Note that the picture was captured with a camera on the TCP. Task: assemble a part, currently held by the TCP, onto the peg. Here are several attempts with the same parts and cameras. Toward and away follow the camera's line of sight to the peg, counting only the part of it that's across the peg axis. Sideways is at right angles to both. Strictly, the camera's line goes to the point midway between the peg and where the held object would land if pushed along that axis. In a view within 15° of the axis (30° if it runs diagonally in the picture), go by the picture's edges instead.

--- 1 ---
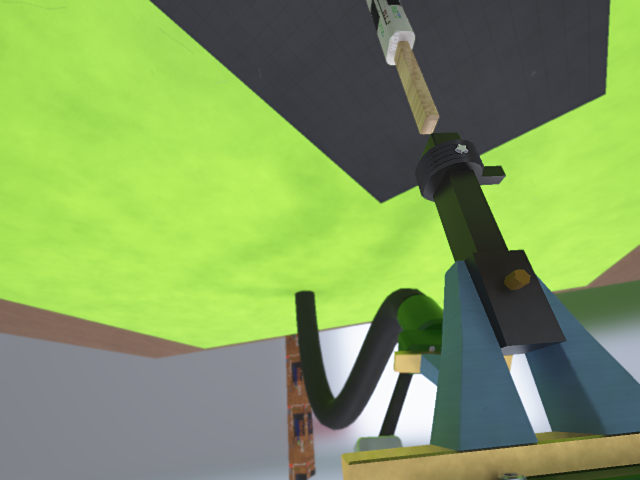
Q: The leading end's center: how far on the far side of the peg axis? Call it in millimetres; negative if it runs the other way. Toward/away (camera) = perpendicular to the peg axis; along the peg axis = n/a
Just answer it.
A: 0.0
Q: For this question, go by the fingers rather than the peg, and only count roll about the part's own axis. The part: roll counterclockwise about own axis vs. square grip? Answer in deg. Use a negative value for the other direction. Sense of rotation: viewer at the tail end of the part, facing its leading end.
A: 0
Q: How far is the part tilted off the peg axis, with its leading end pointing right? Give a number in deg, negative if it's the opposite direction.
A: 0
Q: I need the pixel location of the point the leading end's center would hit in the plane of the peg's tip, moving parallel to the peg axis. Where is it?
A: (430, 127)

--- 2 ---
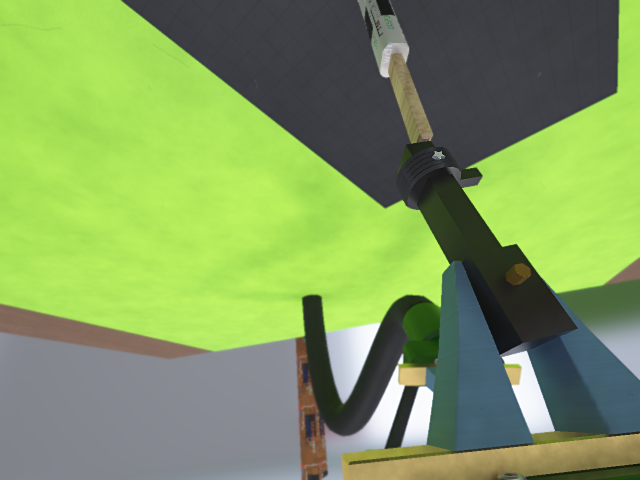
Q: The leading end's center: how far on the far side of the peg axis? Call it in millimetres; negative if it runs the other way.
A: 1.8
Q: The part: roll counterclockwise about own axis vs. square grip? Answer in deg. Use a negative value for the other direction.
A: 0
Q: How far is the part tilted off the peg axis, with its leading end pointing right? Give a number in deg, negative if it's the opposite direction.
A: -10
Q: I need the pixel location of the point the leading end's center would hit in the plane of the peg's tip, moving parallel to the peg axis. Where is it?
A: (412, 153)

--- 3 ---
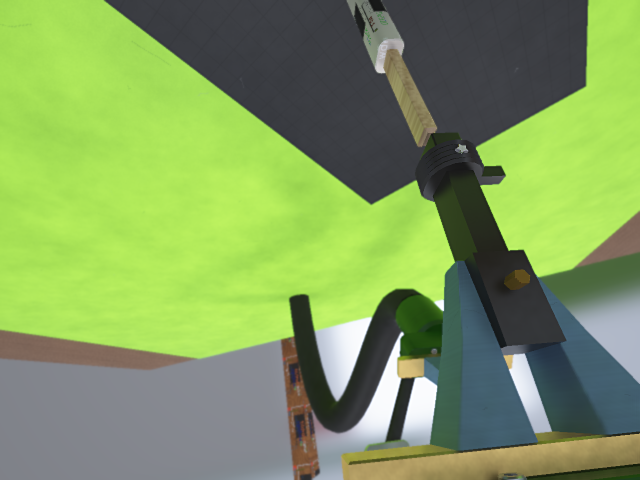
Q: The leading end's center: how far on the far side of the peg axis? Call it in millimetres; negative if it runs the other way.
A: 1.3
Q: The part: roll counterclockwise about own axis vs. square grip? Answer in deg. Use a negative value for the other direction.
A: 0
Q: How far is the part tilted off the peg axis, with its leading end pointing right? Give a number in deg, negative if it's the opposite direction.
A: 3
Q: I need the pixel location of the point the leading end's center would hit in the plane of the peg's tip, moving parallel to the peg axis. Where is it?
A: (433, 138)

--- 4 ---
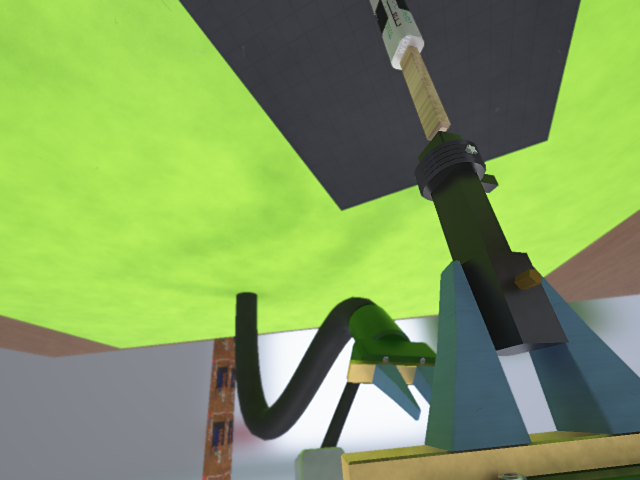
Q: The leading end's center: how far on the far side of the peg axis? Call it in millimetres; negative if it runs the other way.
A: -1.6
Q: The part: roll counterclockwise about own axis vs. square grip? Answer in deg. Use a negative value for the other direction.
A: -16
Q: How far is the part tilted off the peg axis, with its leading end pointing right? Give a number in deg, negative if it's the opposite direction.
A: 0
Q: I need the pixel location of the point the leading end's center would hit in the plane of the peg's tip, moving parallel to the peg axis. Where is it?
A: (433, 134)

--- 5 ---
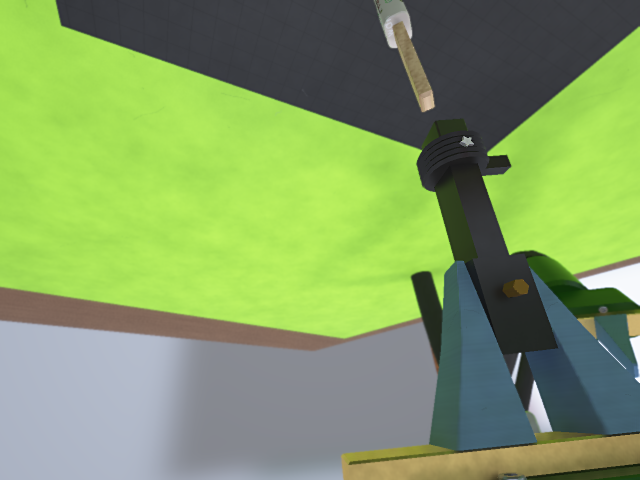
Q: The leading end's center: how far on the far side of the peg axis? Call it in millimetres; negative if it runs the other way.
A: -4.5
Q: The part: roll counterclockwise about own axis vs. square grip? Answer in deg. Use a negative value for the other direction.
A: 1
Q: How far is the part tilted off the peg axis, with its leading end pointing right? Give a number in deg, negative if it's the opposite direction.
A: 4
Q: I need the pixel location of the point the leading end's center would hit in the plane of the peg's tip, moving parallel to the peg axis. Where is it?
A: (425, 94)

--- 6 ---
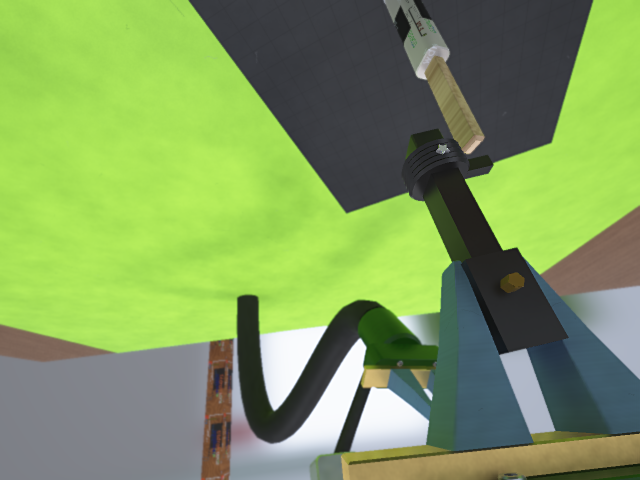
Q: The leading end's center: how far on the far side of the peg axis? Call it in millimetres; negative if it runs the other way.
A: -17.5
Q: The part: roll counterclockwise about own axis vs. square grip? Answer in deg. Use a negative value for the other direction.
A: 7
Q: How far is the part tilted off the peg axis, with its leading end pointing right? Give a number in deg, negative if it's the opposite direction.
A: -4
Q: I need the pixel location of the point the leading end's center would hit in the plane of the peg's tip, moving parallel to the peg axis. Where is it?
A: (419, 141)

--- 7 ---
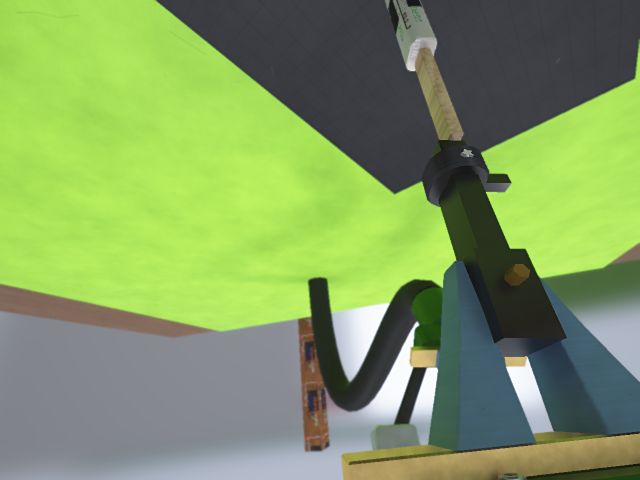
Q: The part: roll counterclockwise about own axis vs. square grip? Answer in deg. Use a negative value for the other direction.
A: 0
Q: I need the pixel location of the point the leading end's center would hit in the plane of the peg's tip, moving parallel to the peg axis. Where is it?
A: (443, 148)

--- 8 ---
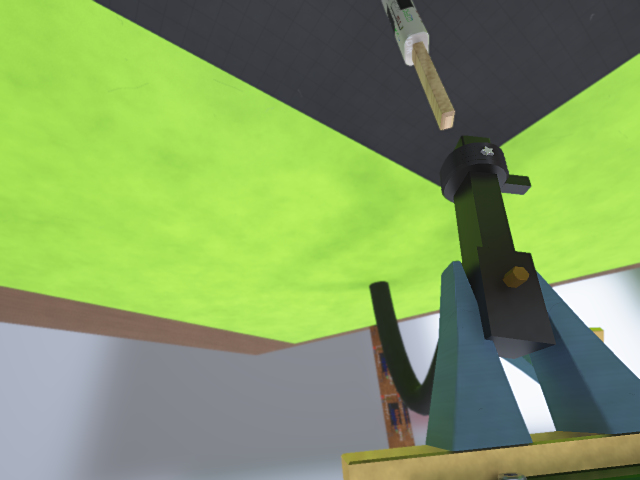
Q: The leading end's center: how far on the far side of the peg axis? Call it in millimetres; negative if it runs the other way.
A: -2.2
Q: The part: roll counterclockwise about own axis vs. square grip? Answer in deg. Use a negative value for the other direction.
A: 0
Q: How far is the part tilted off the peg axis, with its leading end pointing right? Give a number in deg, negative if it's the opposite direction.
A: 8
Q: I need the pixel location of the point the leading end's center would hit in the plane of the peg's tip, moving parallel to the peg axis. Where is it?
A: (451, 116)
